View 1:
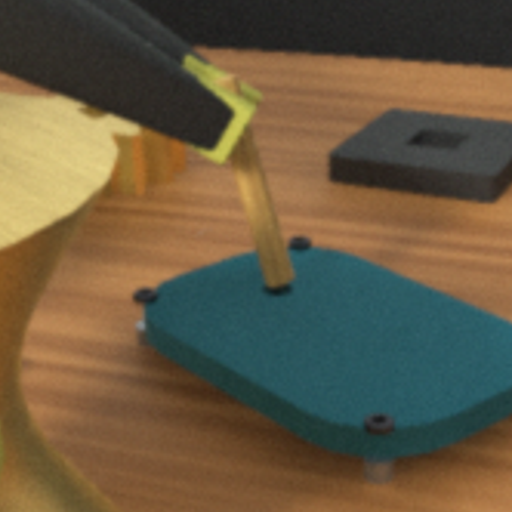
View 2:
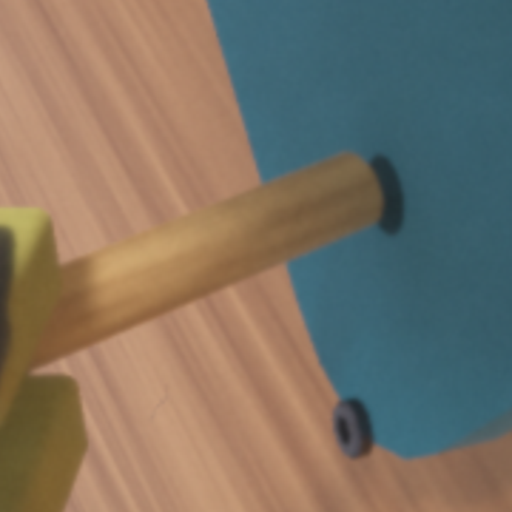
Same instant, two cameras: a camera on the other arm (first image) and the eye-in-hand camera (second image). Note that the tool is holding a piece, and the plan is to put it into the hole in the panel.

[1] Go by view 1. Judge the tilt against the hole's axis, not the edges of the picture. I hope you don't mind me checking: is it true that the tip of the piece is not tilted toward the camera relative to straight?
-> No

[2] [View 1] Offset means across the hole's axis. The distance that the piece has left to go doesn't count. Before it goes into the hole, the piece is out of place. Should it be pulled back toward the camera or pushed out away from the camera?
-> Pushed out

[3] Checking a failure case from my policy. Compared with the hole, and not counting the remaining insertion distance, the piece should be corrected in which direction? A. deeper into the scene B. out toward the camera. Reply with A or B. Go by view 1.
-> A

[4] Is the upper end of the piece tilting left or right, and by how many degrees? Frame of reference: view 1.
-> Left, 13 degrees
